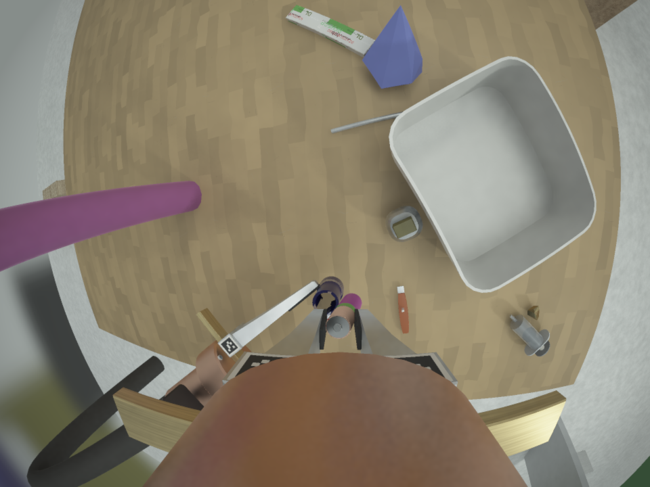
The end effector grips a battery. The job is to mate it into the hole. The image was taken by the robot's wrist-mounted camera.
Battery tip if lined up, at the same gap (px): (324,304)
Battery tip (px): (352,302)
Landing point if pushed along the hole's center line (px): (352,300)

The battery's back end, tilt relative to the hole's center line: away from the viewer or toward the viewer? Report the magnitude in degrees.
Away, 1.7°

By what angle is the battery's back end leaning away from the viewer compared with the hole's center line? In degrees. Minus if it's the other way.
1.7

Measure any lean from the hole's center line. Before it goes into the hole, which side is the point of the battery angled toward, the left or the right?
It's angled toward the right.

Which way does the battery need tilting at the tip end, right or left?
Left

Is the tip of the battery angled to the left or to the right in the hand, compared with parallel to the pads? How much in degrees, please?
Right, 11.0°
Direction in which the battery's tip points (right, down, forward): [0.25, -0.06, 0.97]
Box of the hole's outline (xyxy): [315, 292, 336, 312]
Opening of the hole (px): (325,303)

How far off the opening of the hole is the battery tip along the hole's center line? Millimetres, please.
Hard to tell from this far: roughly 0 to 18 mm. A closer look would settle it.
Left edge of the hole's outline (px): (315,300)
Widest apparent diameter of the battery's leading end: 20 px
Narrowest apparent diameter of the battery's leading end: 19 px
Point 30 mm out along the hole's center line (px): (320,315)

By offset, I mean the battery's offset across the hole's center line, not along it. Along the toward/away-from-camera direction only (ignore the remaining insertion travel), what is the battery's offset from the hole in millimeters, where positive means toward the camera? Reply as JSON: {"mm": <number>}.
{"mm": 6.2}

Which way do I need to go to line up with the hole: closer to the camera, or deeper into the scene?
Deeper into the scene.
